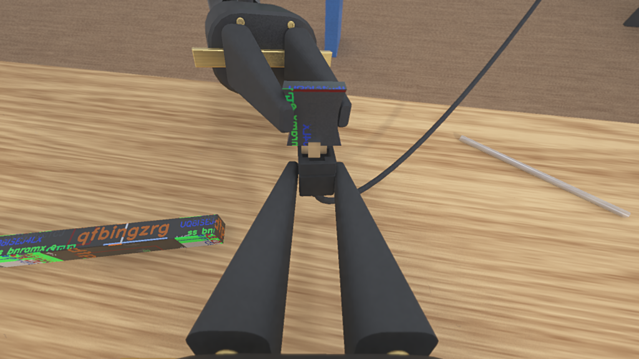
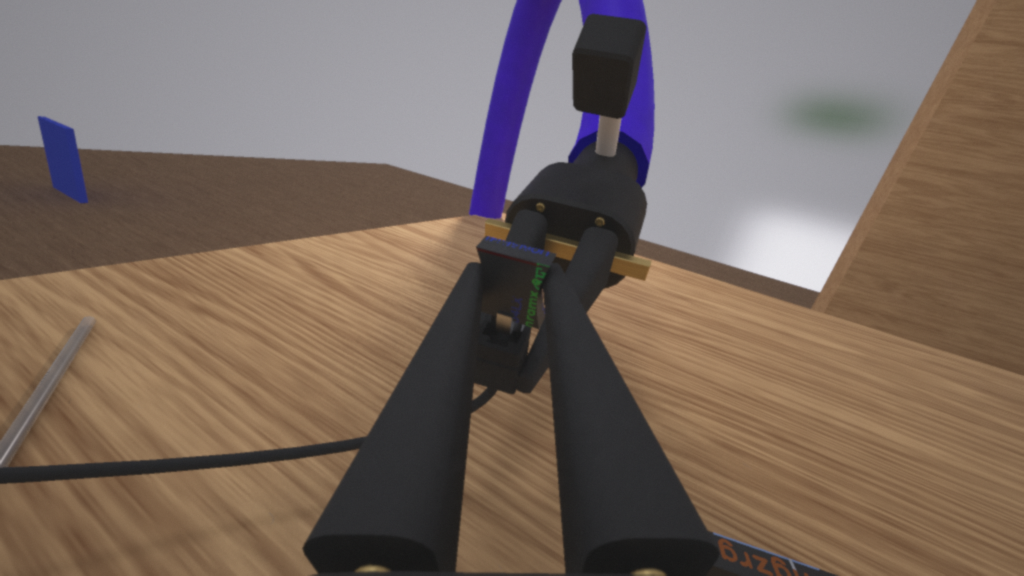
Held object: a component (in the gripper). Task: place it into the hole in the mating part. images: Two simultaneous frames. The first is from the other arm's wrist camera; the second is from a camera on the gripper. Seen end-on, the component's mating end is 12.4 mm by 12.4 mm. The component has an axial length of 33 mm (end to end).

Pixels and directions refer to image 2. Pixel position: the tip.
[508, 324]
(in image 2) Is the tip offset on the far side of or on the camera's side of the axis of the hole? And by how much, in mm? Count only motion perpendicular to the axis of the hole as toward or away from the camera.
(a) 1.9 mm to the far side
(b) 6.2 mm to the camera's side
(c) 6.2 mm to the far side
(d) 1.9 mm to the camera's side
a
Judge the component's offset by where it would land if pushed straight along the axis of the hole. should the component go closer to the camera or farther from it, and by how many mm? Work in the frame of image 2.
closer to the camera, 1.9 mm
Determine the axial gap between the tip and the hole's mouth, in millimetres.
2.5 mm
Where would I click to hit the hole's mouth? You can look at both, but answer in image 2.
[502, 331]
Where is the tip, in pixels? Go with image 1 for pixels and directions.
[313, 150]
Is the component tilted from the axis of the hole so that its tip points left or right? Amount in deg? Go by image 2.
0°
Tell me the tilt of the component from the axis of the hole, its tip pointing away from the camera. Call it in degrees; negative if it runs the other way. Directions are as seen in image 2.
0
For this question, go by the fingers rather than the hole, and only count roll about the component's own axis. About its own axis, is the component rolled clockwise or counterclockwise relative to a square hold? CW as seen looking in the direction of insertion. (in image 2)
clockwise
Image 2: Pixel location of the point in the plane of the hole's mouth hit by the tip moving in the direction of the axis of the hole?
[507, 329]
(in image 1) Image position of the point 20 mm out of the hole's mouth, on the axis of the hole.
[317, 116]
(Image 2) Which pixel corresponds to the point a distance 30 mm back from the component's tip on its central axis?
[515, 257]
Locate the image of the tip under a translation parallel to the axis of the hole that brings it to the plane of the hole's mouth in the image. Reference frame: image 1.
[313, 155]
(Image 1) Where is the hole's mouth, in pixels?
[316, 152]
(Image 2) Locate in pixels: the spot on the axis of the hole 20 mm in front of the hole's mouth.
[506, 290]
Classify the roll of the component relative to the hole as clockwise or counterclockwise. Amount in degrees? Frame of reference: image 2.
clockwise, 3°
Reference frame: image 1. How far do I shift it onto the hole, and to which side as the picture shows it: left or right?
1.2 mm to the right
